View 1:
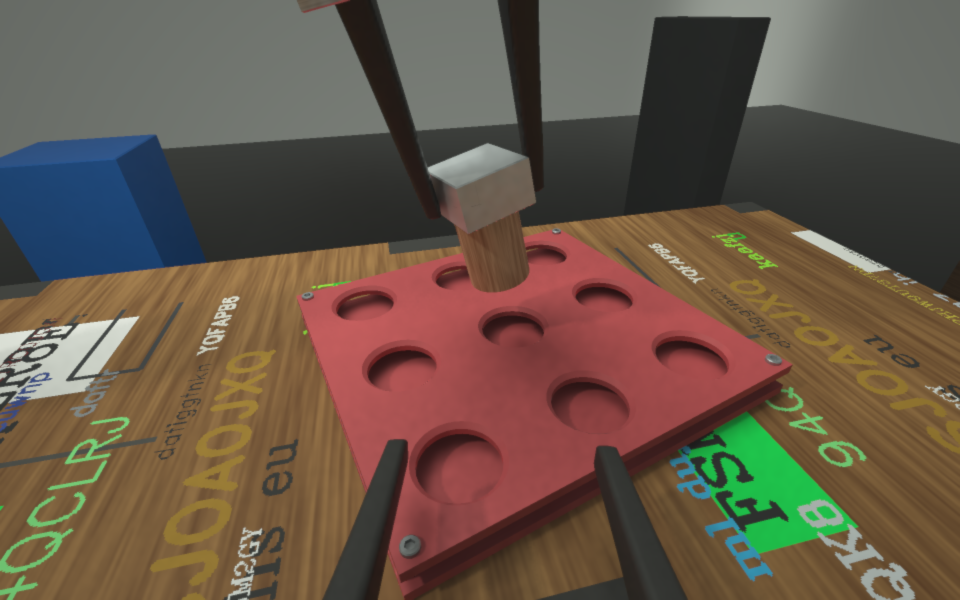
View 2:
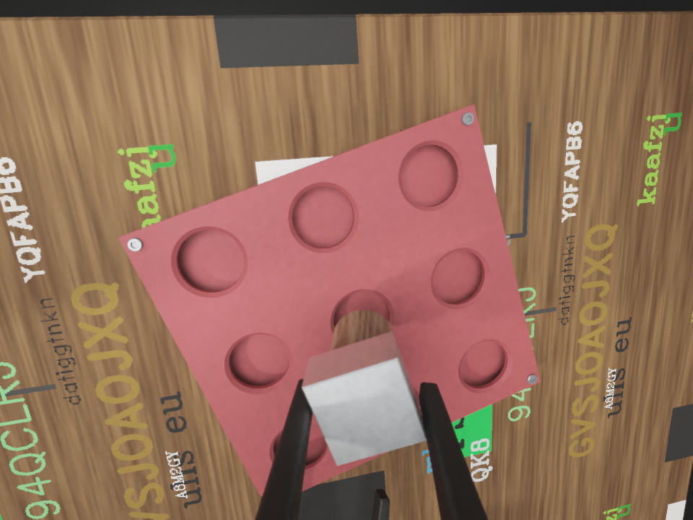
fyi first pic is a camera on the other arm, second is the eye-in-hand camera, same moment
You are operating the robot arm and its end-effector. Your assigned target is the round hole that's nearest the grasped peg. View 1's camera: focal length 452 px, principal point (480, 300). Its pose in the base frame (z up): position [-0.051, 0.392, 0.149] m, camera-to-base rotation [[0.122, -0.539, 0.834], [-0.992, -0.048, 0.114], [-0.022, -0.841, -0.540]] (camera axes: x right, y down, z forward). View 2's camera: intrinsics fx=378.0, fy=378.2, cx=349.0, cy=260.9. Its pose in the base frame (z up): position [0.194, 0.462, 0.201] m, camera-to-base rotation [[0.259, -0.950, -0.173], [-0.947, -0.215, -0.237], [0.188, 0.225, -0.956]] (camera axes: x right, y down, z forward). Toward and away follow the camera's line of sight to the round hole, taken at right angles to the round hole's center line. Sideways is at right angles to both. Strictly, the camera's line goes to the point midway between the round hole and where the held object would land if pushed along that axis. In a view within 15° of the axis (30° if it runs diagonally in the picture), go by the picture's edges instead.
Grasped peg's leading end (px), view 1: (500, 274)
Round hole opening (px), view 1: (513, 325)
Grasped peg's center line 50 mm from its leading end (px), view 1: (475, 172)
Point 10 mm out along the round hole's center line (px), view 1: (513, 308)
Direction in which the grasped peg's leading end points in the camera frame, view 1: [0.22, 0.79, 0.58]
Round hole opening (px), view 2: (362, 320)
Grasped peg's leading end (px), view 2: (363, 338)
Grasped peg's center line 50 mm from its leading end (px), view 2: (365, 407)
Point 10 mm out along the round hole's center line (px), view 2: (367, 327)
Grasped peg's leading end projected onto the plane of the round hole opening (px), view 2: (351, 316)
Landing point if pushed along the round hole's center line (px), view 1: (499, 323)
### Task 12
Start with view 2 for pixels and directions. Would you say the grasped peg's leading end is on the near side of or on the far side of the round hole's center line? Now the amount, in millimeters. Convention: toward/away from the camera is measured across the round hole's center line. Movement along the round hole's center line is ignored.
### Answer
Near side, 5 mm
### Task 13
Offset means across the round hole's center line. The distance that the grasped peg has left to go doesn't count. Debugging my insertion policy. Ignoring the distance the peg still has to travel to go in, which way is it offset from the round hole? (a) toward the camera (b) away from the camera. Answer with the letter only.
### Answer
a
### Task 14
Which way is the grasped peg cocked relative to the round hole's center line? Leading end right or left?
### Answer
Right
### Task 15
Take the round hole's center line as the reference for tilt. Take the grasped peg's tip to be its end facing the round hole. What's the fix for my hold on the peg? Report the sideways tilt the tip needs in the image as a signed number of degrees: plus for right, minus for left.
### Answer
-11°
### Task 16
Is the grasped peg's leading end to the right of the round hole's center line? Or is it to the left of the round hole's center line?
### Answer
Left
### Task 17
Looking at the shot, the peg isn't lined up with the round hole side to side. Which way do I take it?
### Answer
Right
